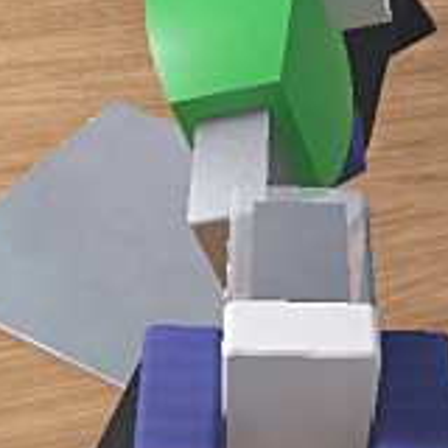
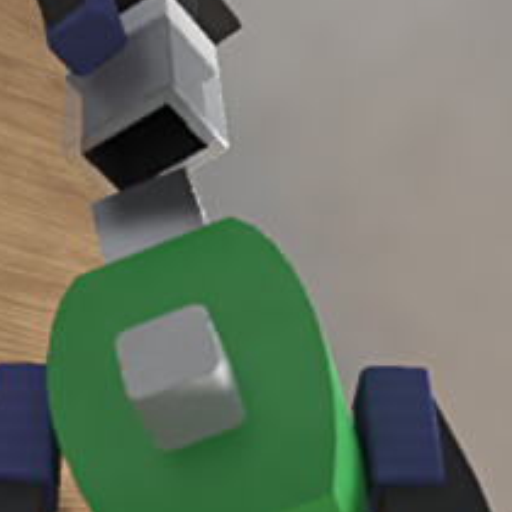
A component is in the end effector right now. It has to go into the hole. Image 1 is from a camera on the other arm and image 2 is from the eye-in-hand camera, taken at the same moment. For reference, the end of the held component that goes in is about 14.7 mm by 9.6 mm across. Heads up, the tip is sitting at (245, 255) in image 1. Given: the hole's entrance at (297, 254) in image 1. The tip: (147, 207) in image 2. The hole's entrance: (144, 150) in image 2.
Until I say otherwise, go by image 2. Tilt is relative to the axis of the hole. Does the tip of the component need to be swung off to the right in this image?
Yes.
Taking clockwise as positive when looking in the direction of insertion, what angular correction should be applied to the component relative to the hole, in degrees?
-17°
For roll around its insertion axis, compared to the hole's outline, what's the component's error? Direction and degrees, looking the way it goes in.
Clockwise 17°
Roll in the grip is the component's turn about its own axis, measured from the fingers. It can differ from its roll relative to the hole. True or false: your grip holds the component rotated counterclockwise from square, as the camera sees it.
True
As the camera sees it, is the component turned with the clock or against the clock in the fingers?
against
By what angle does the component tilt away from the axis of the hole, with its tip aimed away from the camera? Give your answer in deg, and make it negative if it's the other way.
6
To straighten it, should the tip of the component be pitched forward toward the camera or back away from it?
The tip should be pitched forward toward the camera.
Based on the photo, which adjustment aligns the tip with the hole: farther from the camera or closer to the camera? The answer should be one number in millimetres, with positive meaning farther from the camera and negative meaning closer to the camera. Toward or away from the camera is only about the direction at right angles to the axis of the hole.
-7.4
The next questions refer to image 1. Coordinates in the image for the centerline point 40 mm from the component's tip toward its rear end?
(254, 38)
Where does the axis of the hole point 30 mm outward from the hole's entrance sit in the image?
(296, 109)
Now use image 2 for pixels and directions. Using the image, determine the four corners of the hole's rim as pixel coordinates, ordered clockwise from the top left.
(80, 154), (167, 102), (208, 147), (123, 195)
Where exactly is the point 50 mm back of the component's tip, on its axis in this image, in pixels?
(222, 467)
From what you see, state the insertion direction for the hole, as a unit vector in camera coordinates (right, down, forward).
[-0.06, -0.78, 0.62]
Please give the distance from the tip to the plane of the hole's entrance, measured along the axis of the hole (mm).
4.2 mm
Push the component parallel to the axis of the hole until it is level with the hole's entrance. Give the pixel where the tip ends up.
(147, 188)
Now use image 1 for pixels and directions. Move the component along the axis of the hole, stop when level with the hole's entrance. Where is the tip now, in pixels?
(244, 279)
